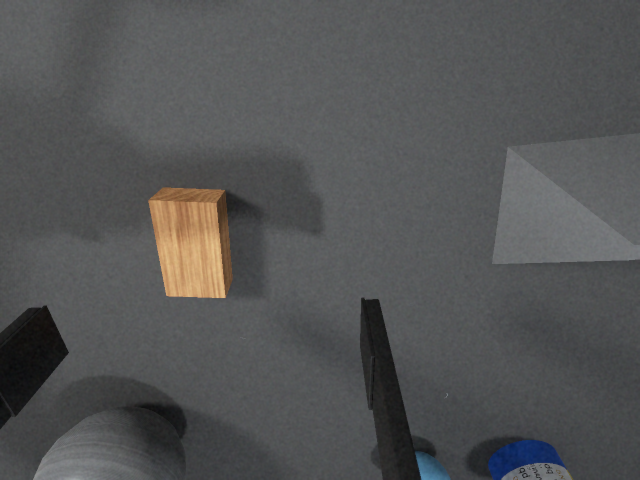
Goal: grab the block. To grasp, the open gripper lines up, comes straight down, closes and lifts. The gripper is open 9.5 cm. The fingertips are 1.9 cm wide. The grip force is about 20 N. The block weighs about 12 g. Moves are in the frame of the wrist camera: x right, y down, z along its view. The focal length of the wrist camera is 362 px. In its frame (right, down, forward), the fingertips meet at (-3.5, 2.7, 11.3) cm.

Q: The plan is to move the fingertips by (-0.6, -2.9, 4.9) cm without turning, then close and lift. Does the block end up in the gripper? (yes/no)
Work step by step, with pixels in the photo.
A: Open fingertips: (124, 238) and (335, 232)
Their height above the table: 0.6 cm
Way in: clear.
The fingers overlap it by 1.0 cm from their tips.
Width at the pads: 2.6 cm
Once gripped, the pads press on it head-on.
Weight: about 12 g
Center of mass: (195, 244), 0.3 cm horizontally from the middle of where it's gripped
The pads can hold that.
Answer: yes

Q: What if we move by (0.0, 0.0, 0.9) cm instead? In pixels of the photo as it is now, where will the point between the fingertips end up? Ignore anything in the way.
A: (215, 320)

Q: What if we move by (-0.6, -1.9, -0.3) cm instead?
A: (186, 266)

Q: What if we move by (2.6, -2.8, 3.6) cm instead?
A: (298, 238)

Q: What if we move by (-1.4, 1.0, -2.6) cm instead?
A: (118, 392)

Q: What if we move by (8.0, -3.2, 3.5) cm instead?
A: (428, 228)

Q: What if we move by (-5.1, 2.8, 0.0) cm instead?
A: (45, 414)

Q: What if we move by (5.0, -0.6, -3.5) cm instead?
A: (389, 338)

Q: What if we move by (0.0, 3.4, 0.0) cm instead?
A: (208, 433)
